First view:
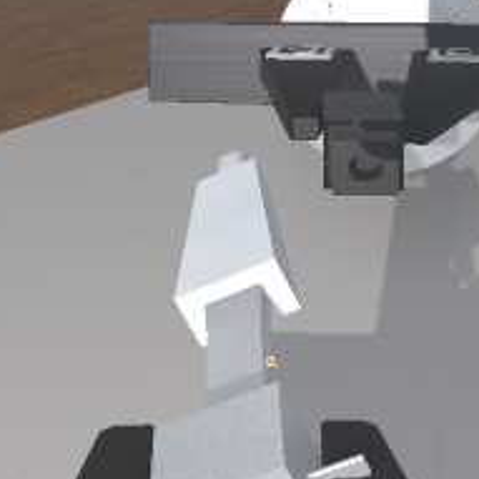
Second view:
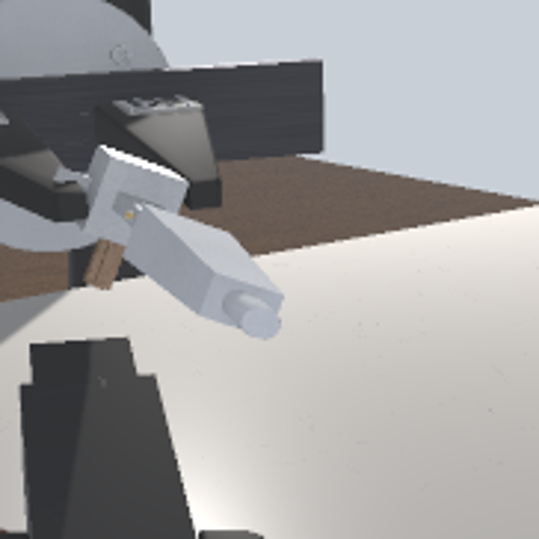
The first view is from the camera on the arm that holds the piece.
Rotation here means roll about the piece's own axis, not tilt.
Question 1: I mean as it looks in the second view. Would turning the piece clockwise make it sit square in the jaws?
no

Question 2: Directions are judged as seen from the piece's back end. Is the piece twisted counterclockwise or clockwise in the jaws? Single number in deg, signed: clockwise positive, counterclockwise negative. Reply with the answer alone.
-24

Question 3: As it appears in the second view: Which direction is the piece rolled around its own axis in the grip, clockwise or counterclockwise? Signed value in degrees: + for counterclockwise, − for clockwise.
-24

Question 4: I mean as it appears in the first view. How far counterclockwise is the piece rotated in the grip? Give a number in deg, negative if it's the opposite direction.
24
